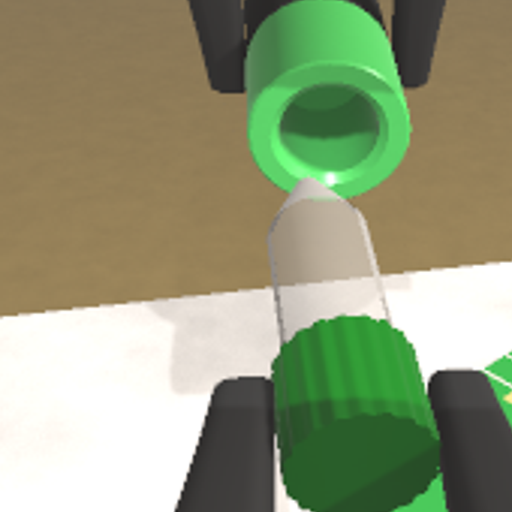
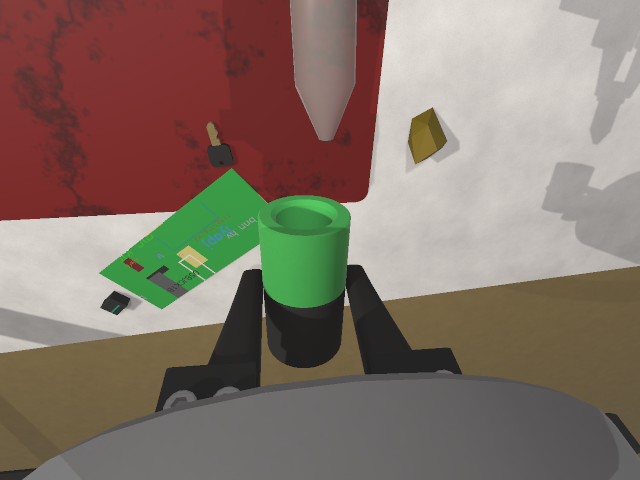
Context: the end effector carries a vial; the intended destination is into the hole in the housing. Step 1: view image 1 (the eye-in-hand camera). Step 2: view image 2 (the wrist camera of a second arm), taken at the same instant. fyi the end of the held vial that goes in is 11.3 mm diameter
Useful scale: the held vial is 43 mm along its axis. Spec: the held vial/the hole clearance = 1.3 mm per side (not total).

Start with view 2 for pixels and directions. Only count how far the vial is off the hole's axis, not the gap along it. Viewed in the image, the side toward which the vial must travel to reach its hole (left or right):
Left

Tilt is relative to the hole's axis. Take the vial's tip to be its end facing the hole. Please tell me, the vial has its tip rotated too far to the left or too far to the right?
Too far to the right.

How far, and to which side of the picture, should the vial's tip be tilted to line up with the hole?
3° to the left

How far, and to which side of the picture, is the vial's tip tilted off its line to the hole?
3° to the right

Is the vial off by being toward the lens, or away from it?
Toward the lens, 4.0 mm.

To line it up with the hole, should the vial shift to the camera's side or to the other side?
the other side
